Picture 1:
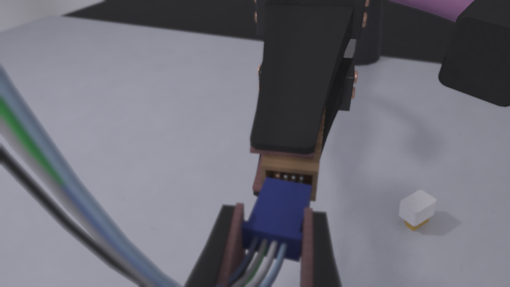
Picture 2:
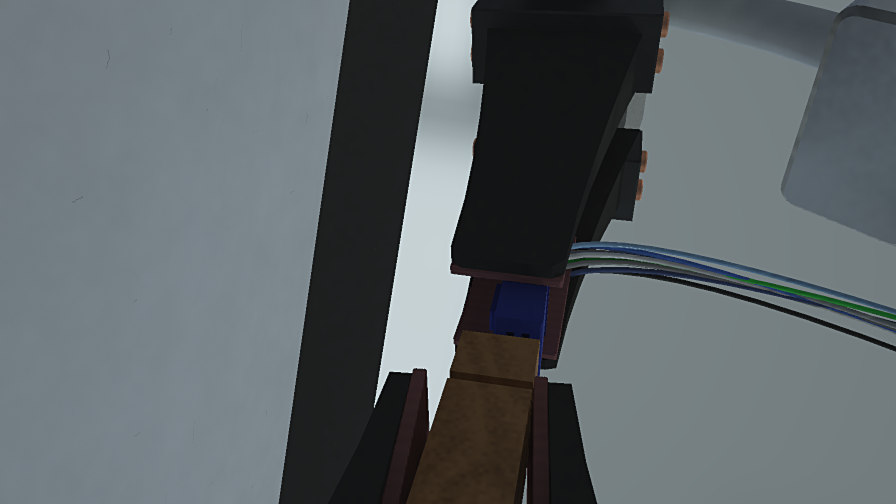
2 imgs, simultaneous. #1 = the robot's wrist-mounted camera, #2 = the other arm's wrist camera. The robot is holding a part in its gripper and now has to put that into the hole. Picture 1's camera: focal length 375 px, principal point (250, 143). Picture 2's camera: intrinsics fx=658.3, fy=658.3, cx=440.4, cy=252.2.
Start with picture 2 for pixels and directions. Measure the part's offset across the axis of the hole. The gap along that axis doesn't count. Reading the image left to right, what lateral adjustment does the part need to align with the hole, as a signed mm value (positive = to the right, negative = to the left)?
-2 mm
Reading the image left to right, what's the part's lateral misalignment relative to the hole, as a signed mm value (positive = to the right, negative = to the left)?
+2 mm
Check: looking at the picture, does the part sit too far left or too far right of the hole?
Too far right
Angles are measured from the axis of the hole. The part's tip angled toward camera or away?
toward
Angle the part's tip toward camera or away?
away
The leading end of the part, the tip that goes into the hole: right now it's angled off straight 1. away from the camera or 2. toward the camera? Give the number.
2
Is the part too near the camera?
Yes
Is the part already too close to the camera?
Yes
